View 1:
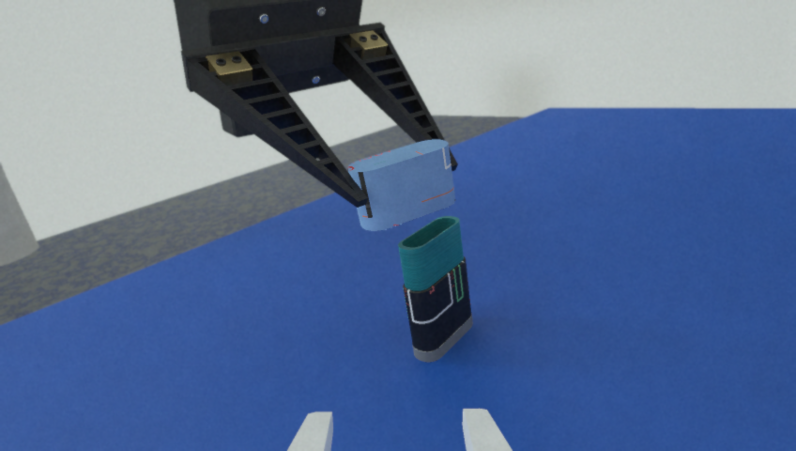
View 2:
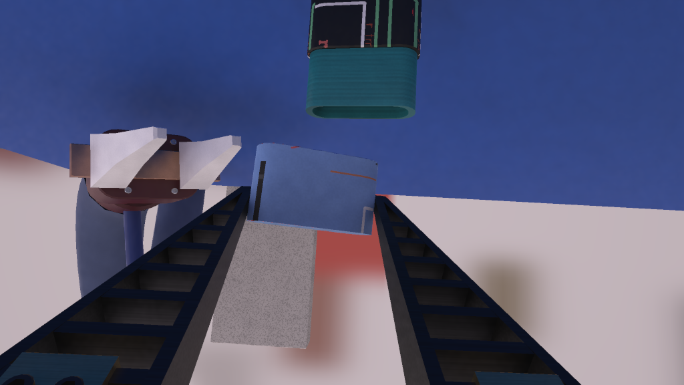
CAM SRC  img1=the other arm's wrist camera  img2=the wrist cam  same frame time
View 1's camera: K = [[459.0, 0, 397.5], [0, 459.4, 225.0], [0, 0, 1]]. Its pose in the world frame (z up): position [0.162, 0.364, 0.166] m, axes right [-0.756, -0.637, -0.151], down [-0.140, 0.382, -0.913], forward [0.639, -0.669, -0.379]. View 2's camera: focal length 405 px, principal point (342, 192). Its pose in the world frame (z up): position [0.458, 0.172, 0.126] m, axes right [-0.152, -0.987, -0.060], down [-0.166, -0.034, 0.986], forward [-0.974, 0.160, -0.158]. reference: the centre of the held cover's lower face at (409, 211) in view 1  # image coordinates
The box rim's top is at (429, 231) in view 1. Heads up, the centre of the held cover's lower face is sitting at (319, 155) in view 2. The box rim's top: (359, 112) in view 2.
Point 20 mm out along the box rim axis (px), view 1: (425, 196)
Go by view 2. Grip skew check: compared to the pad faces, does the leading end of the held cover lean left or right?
Right
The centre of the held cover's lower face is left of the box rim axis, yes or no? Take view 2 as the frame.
Yes
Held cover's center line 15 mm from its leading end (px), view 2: (314, 192)
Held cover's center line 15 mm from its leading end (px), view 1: (403, 183)
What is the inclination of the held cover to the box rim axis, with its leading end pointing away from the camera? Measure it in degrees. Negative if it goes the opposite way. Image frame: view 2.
-1
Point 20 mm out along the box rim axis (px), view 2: (357, 161)
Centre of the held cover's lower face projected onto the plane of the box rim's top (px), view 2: (322, 113)
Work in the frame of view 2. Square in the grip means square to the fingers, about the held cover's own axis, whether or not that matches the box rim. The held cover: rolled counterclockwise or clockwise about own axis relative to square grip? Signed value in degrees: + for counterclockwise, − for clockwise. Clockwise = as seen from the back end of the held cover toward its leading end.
-12
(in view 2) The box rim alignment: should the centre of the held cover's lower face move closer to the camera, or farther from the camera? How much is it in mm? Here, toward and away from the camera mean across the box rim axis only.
4.4 mm closer
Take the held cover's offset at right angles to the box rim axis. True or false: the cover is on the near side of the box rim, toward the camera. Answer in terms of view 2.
False
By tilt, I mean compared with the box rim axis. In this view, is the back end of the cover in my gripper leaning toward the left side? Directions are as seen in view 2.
Yes
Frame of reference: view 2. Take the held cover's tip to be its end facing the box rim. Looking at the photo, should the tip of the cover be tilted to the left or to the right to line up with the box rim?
To the left.
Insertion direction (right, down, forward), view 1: [0.15, 0.91, 0.38]
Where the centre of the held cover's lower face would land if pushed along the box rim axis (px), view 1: (414, 244)
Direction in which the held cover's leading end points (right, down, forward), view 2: [0.11, -0.98, 0.14]
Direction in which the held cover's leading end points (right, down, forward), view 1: [0.17, 0.89, 0.42]
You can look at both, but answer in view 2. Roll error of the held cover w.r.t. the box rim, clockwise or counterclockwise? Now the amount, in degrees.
25 degrees clockwise
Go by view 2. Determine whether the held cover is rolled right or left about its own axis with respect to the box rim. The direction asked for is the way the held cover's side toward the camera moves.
Right
